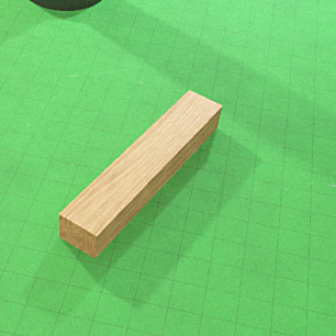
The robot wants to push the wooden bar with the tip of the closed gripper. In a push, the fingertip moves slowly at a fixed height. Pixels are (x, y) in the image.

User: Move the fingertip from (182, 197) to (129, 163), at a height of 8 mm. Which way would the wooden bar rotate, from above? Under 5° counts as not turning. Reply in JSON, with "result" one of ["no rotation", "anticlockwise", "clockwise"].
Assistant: {"result": "clockwise"}
